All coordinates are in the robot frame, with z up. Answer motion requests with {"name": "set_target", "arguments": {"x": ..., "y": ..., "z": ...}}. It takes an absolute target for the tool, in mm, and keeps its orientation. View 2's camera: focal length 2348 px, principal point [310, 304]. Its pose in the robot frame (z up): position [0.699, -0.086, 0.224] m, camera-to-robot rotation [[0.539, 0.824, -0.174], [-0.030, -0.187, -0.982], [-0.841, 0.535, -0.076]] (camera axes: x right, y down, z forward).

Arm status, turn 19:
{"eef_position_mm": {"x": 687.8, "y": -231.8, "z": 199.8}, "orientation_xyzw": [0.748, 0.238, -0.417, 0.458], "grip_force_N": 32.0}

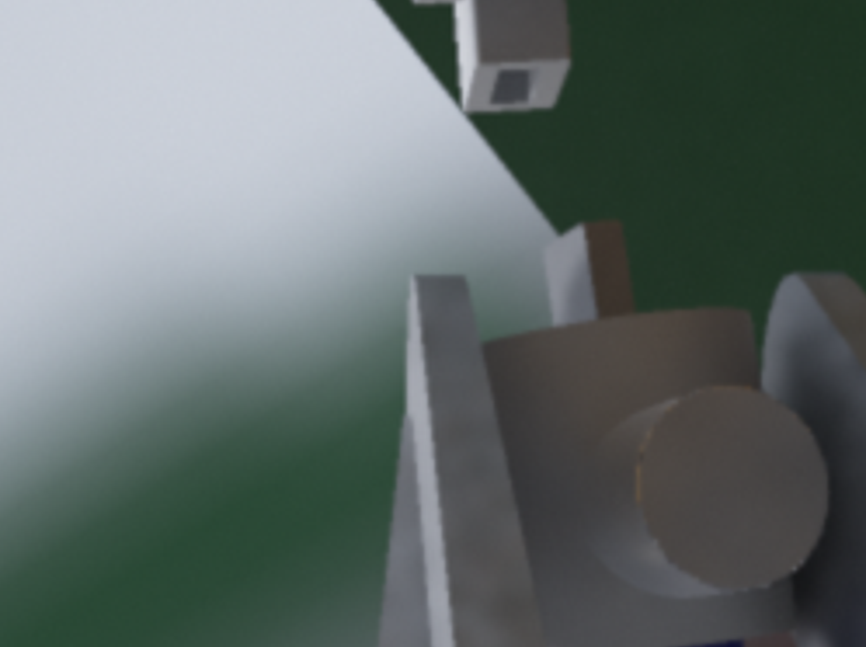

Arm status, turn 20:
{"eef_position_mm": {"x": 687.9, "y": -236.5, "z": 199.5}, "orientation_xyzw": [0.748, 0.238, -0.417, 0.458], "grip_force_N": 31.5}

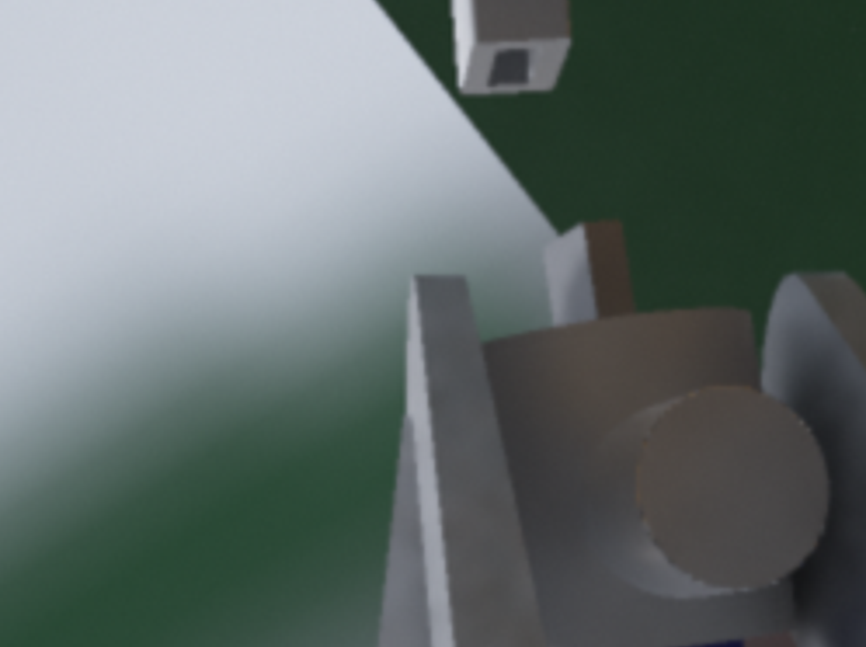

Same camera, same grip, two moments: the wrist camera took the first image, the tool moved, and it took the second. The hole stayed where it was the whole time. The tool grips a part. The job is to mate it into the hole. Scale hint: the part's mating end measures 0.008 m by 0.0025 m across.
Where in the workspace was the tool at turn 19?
{"x": 687.8, "y": -231.8, "z": 199.8}
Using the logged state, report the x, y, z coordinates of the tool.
{"x": 687.9, "y": -236.5, "z": 199.5}
